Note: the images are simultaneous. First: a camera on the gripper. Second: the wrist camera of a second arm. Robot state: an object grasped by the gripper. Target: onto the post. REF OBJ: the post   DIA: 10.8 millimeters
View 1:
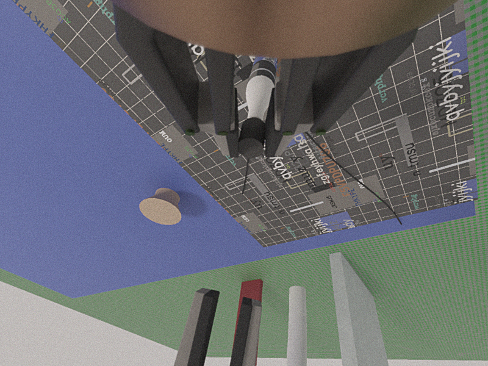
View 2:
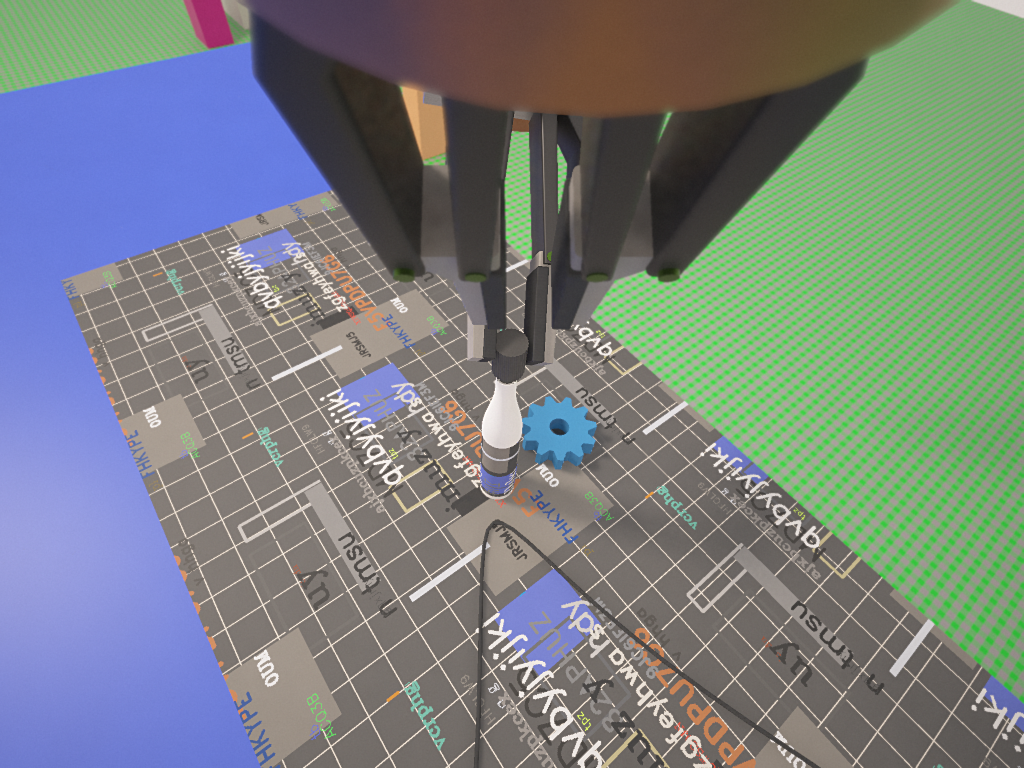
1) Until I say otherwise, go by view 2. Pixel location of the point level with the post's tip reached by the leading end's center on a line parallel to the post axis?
(507, 376)
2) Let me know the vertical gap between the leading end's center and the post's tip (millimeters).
6.4 mm
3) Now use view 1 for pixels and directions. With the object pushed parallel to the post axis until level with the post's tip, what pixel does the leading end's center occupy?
(254, 122)
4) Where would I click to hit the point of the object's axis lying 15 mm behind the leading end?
(251, 142)
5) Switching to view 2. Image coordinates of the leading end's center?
(508, 368)
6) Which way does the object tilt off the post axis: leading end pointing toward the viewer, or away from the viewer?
Away
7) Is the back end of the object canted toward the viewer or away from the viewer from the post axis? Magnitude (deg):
Toward, 4.0°
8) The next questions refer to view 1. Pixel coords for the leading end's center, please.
(253, 127)
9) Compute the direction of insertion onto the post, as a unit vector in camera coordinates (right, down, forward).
[0.13, -0.70, 0.70]
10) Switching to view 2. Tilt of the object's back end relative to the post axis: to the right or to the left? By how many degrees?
Right, 0.8°
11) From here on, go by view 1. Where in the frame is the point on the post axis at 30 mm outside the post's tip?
(249, 149)
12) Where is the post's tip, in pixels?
(254, 122)
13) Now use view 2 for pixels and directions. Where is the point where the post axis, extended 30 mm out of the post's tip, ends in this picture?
(510, 336)
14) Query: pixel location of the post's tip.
(506, 376)
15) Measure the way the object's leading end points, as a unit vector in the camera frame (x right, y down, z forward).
[-0.07, 0.54, 0.84]
